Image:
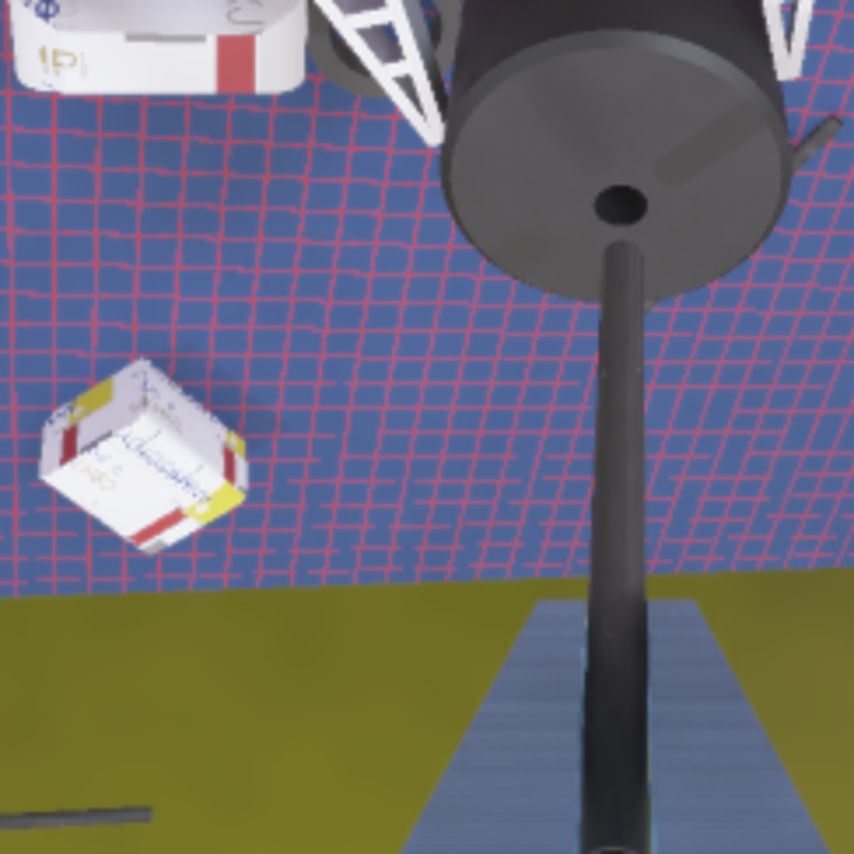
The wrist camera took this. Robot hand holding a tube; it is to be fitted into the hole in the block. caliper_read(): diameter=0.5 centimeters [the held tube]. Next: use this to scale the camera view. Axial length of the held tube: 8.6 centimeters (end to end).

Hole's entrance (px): [620, 205]
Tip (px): [622, 258]
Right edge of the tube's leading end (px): [643, 258]
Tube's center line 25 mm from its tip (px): [620, 375]
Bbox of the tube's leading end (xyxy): [602, 240, 643, 276]
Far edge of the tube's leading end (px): [622, 276]
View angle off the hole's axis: 40.4°
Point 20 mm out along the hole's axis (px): [620, 314]
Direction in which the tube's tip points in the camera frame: [0.01, -0.48, 0.88]
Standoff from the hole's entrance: 14.0 mm
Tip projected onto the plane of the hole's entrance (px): [622, 184]
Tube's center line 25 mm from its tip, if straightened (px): [622, 414]
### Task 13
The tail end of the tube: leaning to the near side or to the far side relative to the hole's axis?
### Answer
Near side
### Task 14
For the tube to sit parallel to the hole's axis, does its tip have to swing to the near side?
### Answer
Yes
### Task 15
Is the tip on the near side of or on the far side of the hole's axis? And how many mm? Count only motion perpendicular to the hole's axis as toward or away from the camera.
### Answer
3.6 mm to the near side
